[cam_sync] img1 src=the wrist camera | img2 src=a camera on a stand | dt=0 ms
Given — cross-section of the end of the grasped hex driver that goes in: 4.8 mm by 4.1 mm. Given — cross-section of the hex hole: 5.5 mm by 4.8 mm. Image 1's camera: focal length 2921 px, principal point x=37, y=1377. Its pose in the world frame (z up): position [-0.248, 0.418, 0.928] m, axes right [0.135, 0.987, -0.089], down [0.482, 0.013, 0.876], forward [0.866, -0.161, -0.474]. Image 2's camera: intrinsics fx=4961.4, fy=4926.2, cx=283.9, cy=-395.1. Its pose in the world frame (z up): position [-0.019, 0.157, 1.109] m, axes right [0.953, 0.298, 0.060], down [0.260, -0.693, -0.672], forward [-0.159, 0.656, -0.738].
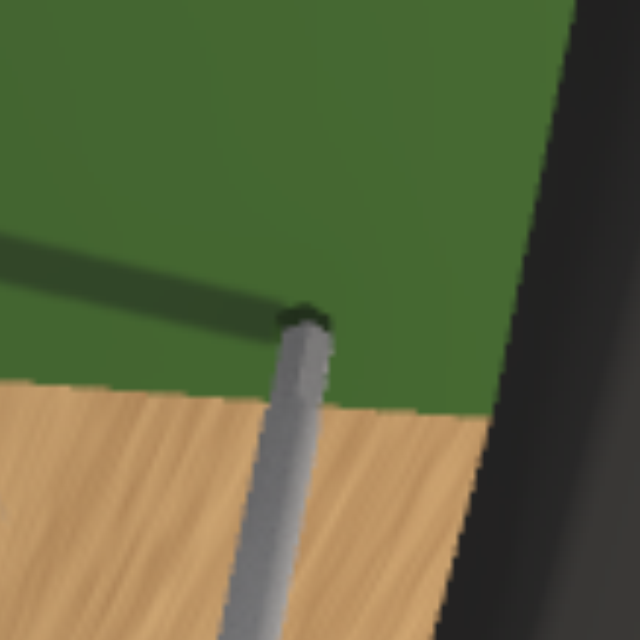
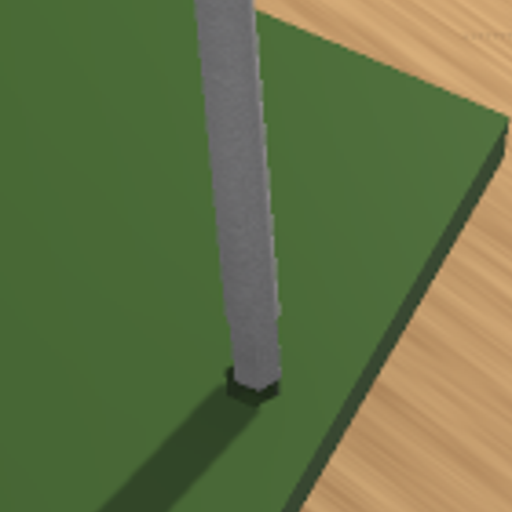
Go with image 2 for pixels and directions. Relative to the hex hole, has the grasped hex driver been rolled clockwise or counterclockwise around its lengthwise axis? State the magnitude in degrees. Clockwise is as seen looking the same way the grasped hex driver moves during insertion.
0 degrees
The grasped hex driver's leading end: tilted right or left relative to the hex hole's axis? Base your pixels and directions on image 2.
right
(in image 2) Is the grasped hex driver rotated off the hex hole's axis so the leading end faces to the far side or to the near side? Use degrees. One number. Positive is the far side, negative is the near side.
3
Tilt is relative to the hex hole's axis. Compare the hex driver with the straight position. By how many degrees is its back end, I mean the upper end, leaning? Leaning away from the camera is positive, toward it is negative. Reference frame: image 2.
-3°
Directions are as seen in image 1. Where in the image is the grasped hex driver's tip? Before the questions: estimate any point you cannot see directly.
x=307, y=342
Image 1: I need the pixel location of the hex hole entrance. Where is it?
x=302, y=328
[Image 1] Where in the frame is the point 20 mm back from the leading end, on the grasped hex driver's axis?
x=275, y=504
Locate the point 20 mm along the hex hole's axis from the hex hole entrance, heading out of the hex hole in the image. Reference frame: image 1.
x=291, y=504
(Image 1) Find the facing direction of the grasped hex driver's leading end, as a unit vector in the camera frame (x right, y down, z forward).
[0.18, -0.83, 0.53]
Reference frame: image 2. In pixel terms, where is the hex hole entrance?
x=252, y=382
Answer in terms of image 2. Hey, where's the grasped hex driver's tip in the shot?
x=257, y=369
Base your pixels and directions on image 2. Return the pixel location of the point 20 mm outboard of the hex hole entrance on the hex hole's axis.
x=265, y=254
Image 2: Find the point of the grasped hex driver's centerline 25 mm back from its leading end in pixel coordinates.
x=244, y=220
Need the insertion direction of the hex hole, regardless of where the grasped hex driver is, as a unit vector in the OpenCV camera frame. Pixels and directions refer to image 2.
[-0.06, 0.67, 0.74]
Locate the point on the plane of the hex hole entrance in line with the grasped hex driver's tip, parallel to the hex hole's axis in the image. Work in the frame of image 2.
x=256, y=378
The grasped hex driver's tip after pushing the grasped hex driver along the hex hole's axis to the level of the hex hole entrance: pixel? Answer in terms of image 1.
x=308, y=330
